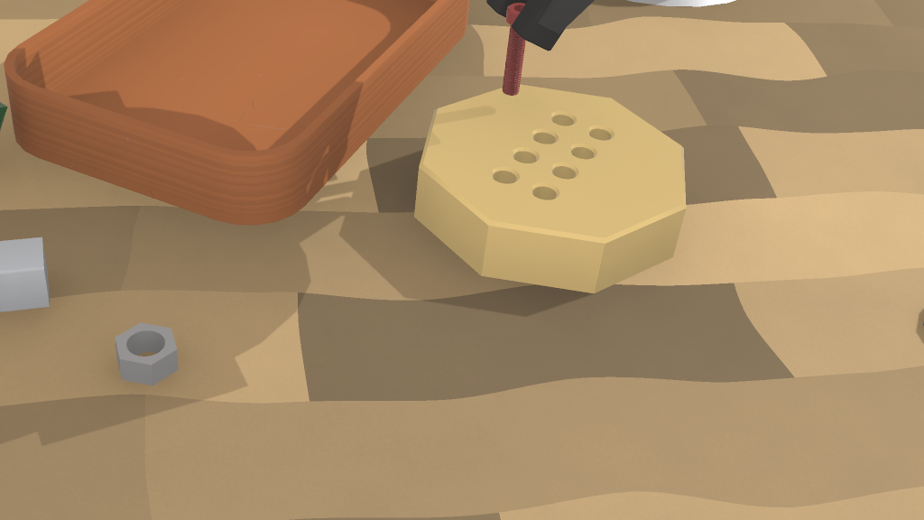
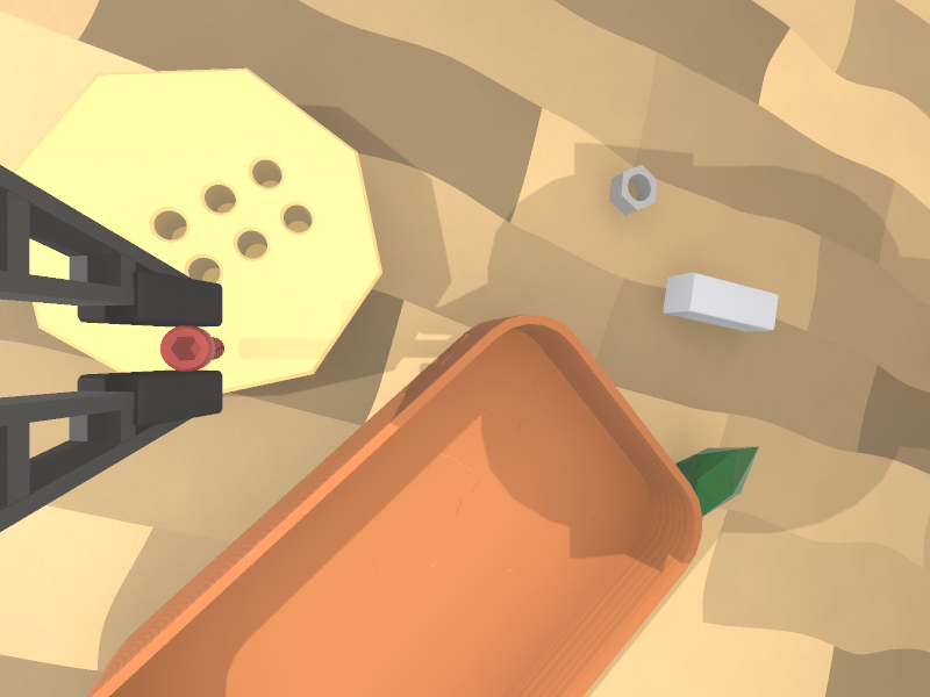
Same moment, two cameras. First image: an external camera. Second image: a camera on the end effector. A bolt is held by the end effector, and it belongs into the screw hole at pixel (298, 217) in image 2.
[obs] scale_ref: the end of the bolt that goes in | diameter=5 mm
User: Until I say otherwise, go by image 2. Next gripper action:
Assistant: Shift the bolt 17.4 mm right and 30.9 mm up in the image. Then guide it straight in.
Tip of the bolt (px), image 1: (510,91)
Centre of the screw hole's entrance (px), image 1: (505,175)
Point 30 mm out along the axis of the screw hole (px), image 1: (519,78)
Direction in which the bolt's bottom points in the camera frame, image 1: [-0.09, 0.77, 0.63]
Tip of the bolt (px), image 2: (212,348)
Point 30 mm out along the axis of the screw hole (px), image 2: (294,175)
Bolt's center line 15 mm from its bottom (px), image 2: (199,348)
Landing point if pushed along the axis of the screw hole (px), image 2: (216,348)
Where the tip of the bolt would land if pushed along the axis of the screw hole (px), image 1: (508,106)
